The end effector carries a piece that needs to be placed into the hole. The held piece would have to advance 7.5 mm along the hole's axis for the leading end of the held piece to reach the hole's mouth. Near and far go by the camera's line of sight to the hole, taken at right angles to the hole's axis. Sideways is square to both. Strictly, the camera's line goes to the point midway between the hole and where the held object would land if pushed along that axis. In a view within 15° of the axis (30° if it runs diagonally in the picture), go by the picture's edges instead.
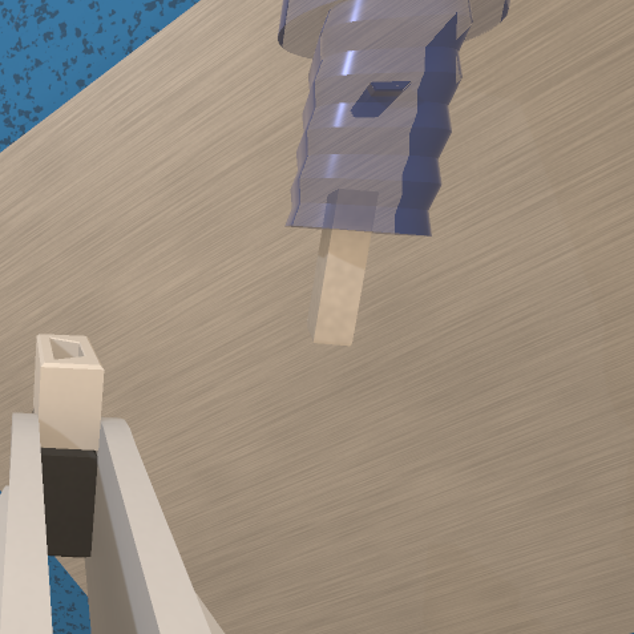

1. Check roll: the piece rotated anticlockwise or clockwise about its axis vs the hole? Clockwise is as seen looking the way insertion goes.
Clockwise
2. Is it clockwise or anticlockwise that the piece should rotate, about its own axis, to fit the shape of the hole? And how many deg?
25.3° anticlockwise
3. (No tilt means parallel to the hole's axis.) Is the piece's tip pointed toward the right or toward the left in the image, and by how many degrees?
Toward the left, 1.9°
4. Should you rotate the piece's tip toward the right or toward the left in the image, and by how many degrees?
Toward the right, 1.9°
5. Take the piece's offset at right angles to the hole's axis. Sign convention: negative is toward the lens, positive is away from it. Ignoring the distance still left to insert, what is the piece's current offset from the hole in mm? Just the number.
-11.5
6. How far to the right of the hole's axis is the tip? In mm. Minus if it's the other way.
24.0
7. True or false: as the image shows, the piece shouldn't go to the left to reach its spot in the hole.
False
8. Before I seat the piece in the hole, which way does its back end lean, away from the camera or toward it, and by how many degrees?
Away from the camera, by 2.5 degrees.
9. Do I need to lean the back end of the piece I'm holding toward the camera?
Yes.
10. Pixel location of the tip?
(327, 337)
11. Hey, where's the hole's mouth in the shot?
(67, 348)
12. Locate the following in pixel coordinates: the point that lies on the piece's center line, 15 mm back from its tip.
(359, 152)
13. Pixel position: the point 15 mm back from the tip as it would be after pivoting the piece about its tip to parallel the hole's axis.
(354, 151)
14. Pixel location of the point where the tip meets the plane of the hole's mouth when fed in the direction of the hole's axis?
(315, 422)
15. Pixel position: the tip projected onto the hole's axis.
(70, 287)
